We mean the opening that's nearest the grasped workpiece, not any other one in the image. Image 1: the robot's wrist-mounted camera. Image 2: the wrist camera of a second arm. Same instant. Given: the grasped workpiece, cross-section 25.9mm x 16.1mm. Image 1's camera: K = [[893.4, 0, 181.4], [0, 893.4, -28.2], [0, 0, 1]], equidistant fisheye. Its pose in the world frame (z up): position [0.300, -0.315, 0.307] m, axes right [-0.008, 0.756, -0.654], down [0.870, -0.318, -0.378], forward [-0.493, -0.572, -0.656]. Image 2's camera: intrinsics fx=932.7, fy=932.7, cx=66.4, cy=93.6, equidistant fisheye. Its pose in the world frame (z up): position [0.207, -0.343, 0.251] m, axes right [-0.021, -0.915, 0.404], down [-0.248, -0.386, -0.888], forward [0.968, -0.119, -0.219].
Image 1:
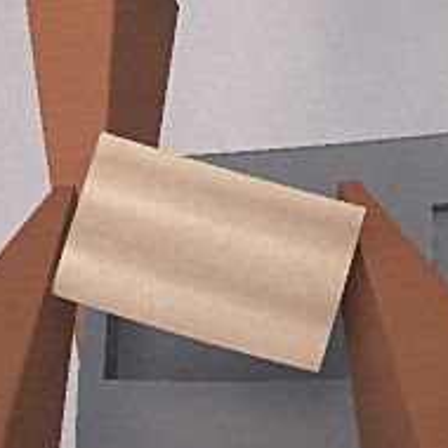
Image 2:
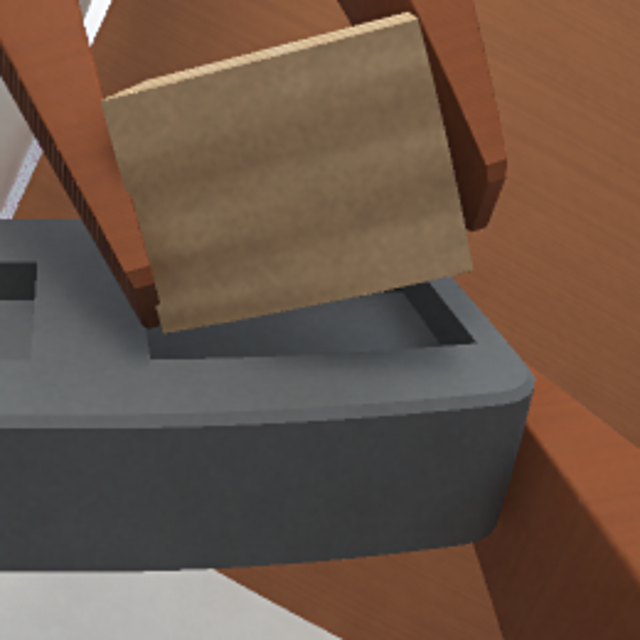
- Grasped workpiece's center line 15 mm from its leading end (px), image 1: (208, 252)
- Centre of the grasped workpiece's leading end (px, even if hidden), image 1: (208, 250)
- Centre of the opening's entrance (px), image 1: (224, 299)

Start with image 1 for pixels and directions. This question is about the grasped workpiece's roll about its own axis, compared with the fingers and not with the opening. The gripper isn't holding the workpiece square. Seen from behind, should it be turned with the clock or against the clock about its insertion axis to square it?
It should be turned against the clock.

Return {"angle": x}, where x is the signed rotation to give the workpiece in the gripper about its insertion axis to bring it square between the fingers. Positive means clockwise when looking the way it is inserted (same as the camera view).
{"angle": -17}

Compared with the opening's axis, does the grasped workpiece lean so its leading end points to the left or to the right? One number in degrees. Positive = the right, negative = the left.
-15
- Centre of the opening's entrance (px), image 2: (296, 302)
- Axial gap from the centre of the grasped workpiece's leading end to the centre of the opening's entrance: 5.2 mm
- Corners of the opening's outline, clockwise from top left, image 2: (134, 262), (407, 255), (477, 343), (150, 360)
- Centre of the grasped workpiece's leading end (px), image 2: (321, 275)
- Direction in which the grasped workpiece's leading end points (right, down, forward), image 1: [0.03, 0.29, 0.96]
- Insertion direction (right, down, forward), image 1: [0.29, 0.47, 0.83]

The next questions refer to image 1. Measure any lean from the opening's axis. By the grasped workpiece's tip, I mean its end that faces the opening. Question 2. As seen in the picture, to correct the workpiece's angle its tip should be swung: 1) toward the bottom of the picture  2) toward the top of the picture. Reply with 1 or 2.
1

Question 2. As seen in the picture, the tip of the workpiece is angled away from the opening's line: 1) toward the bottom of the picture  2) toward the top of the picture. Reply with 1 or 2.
2

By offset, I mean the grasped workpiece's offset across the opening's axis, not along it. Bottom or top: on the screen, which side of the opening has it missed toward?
top

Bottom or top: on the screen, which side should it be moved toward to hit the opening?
bottom
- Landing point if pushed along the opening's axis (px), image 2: (315, 327)
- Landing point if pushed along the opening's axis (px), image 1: (220, 259)
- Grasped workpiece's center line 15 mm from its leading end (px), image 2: (281, 111)

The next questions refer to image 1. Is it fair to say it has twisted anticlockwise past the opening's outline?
No

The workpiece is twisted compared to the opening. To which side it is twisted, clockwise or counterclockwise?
Clockwise
